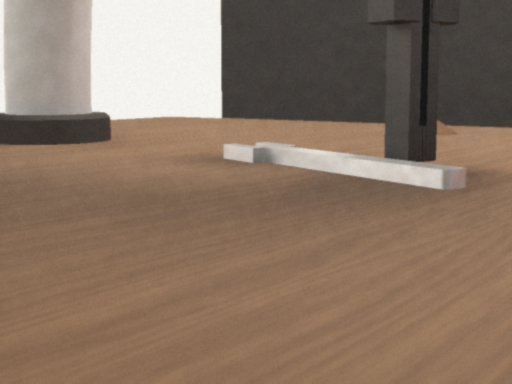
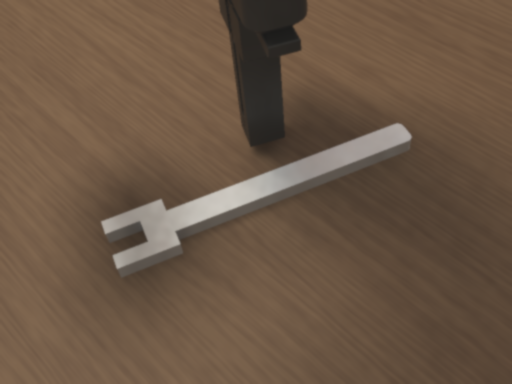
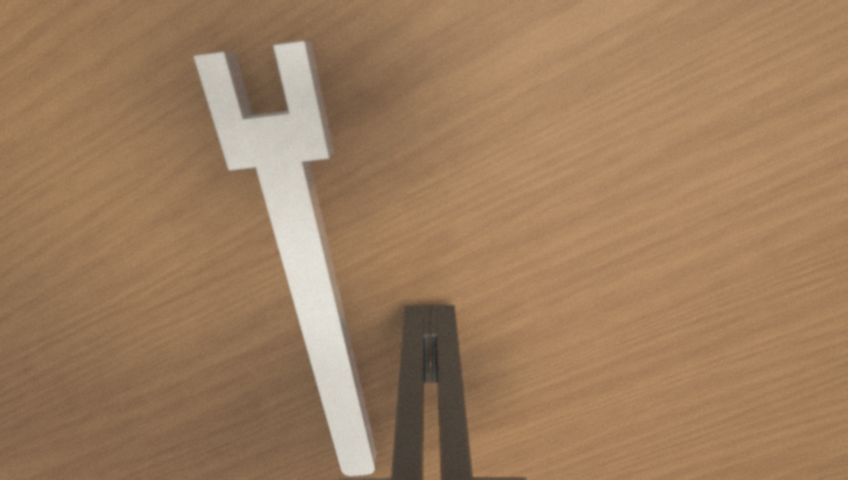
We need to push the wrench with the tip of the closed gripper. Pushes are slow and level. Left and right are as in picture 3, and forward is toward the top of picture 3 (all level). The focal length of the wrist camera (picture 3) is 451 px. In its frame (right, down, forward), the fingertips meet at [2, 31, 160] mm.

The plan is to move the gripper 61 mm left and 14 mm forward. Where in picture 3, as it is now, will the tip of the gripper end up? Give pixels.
[251, 294]

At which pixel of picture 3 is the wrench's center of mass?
[313, 283]

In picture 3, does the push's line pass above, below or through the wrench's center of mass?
Below it

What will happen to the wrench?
It slides, and turns clockwise by about 20° (seen from above).

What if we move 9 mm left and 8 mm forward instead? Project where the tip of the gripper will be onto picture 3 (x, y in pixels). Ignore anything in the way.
[405, 308]

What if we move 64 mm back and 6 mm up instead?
[429, 468]

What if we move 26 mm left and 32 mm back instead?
[363, 396]
